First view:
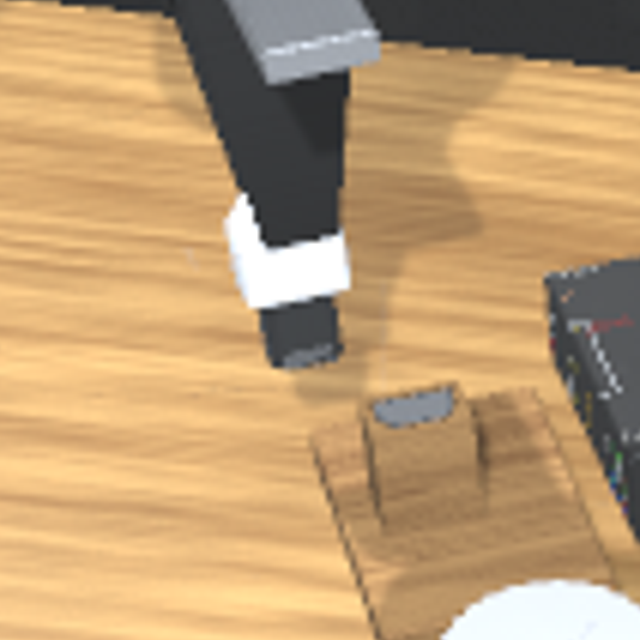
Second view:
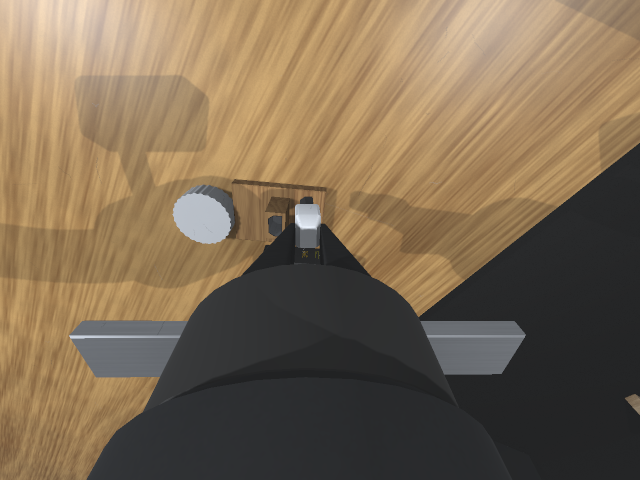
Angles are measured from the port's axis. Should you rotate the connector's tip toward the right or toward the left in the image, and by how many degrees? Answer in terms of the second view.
Toward the right, 5°

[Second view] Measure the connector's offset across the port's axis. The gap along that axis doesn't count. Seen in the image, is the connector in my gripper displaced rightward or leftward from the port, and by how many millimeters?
Rightward, 15.7 mm

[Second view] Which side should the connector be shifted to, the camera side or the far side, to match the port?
The far side, 19.5 mm.
